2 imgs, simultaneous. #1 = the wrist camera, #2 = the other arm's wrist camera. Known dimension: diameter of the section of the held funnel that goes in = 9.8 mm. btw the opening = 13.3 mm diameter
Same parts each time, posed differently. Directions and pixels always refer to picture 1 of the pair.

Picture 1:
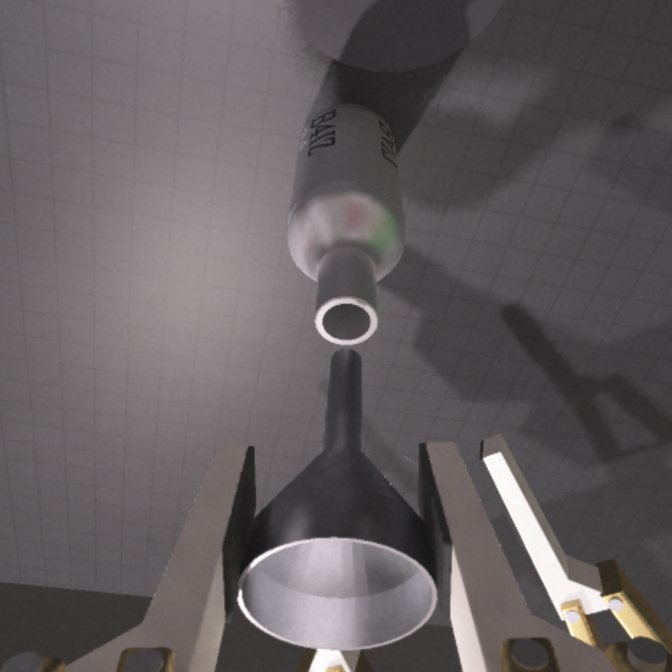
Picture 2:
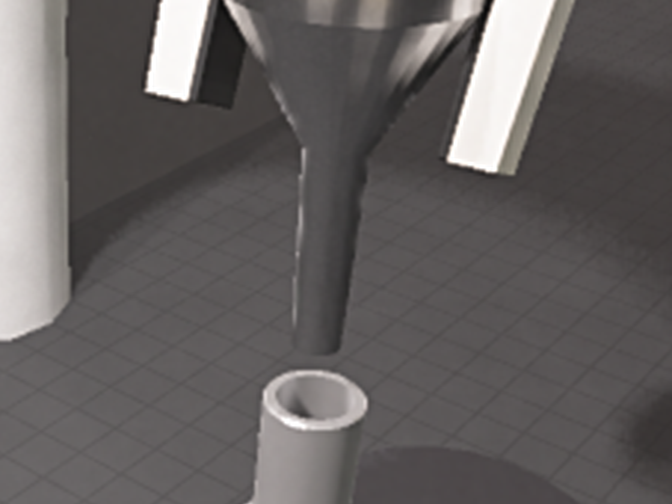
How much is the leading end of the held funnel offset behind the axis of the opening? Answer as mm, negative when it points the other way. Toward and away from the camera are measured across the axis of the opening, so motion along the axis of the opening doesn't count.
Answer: 2.7
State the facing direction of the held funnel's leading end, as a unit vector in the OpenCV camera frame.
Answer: [0.01, -0.55, 0.84]

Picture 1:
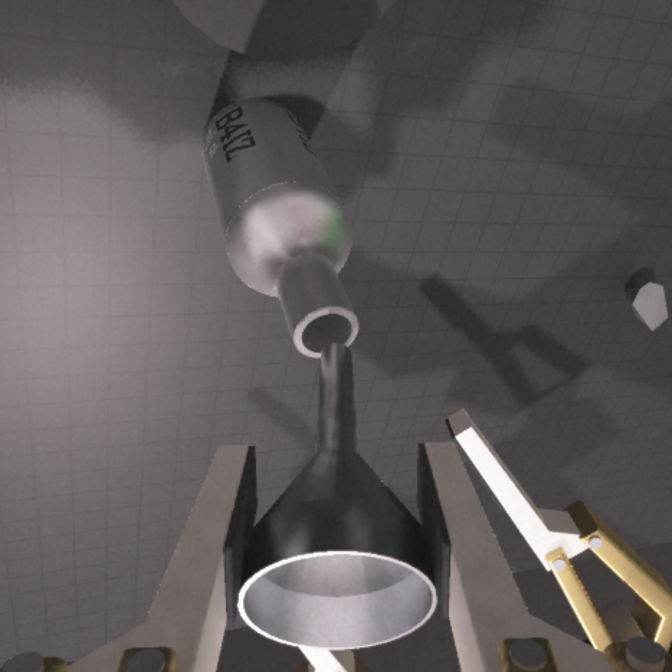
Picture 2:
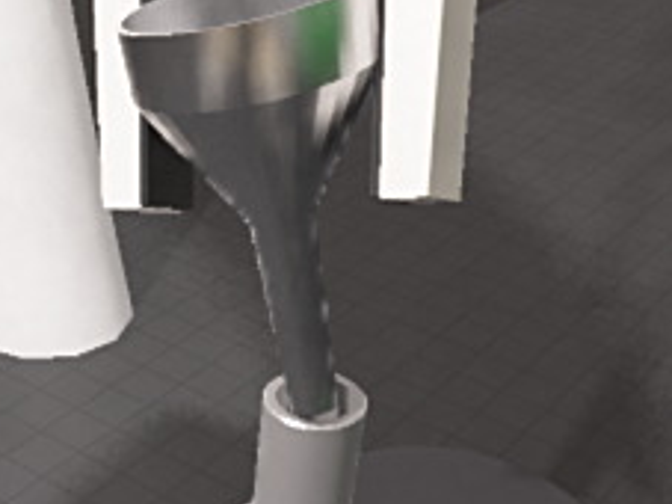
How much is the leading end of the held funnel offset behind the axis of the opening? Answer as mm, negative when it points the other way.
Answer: 5.7
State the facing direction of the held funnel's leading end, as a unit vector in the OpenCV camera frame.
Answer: [-0.03, -0.60, 0.80]

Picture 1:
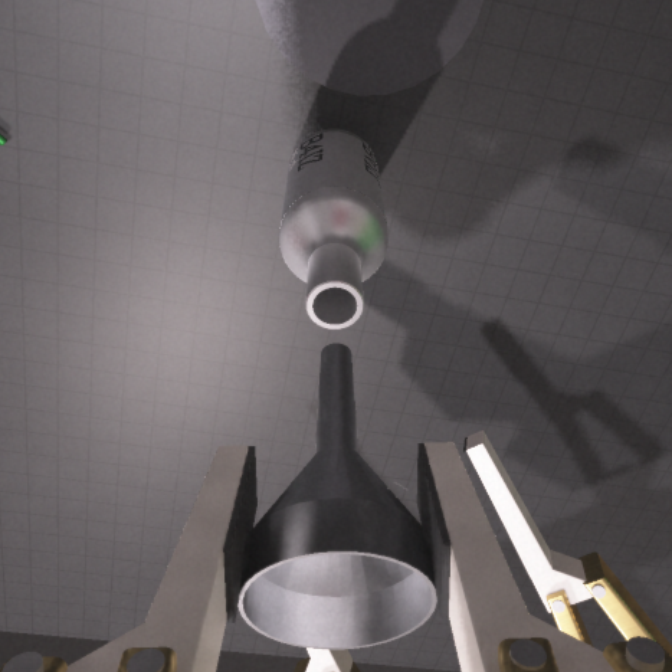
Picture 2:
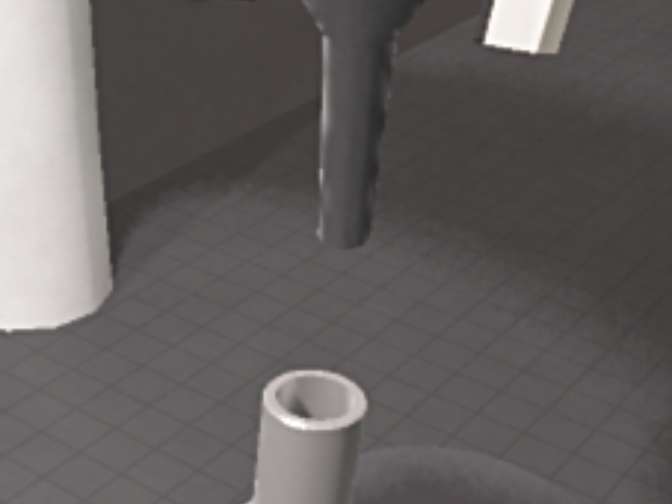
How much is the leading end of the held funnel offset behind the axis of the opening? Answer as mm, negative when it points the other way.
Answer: -3.9
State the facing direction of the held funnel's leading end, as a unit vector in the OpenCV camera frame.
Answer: [-0.03, -0.60, 0.80]
